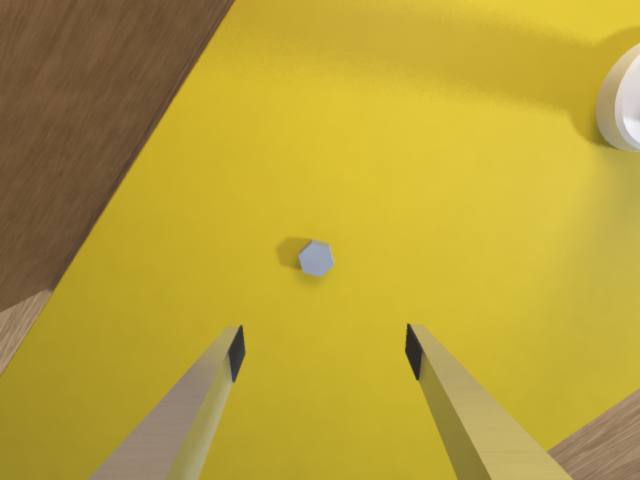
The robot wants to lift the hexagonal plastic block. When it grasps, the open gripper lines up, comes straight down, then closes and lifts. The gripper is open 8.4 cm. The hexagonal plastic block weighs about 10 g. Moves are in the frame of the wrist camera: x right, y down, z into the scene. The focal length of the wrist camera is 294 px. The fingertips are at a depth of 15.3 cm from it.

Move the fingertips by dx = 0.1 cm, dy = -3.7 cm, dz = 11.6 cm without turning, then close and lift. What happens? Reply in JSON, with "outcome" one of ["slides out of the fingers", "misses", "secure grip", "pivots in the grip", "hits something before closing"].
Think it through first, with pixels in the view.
Open fingertips: [278, 256] and [370, 255]
Their height above the table: 2.3 cm
Way in: clear.
Between the pads: nothing. They close 0.9 cm short of it.
Answer: {"outcome": "misses"}

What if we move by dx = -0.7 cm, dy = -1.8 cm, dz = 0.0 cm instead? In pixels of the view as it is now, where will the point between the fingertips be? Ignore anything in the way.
[311, 304]

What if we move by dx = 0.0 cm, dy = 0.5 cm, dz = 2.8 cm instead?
[324, 332]

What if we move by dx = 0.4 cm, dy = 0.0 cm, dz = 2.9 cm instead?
[330, 322]

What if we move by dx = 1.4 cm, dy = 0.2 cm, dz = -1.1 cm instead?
[353, 350]

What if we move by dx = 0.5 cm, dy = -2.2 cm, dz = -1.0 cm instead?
[335, 299]

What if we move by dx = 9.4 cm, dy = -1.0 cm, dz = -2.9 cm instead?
[549, 337]

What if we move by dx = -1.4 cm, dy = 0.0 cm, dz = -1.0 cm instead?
[295, 344]

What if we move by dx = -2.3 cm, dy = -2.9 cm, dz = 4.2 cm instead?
[289, 273]
